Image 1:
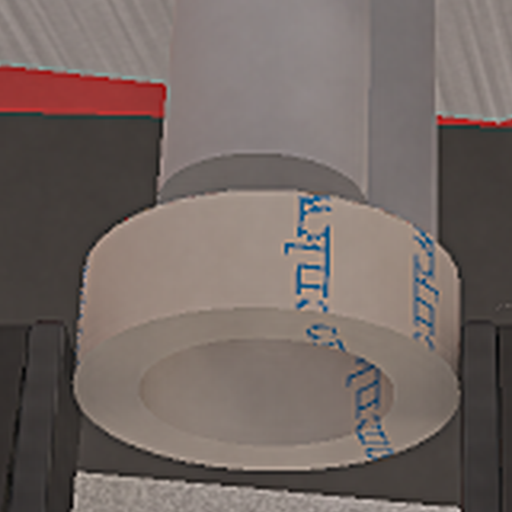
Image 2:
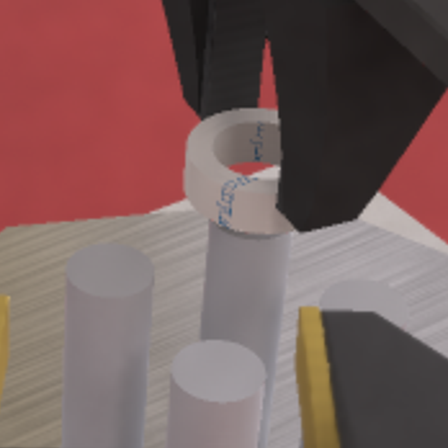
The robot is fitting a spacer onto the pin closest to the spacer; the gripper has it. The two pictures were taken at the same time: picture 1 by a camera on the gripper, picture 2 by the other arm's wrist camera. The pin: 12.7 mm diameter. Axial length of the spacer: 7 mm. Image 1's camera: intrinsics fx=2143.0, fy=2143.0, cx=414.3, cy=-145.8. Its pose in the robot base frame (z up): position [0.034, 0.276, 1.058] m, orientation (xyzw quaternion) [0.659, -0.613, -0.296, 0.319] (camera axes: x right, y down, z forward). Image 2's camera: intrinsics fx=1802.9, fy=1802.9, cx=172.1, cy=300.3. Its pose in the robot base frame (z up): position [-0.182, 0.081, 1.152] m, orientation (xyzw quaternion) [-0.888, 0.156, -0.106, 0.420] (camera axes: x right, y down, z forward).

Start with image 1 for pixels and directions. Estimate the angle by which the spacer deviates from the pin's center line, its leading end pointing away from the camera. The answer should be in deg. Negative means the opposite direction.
-0.1
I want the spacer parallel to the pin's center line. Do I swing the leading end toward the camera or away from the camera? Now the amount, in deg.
0.1° away
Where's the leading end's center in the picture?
(272, 279)
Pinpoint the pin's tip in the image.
(262, 206)
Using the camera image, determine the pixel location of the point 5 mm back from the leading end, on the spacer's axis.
(268, 358)
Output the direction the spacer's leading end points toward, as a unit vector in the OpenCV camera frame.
[0.00, -0.79, 0.62]
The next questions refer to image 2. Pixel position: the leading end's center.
(258, 190)
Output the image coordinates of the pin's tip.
(252, 214)
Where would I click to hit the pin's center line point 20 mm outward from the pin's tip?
(264, 101)
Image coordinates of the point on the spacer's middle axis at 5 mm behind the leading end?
(261, 162)
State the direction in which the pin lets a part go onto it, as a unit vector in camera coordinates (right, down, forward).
[-0.06, 0.78, 0.62]
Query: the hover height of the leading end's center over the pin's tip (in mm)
5.0
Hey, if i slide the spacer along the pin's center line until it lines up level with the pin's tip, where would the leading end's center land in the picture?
(255, 217)
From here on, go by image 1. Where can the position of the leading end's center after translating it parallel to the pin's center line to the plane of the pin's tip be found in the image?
(275, 205)
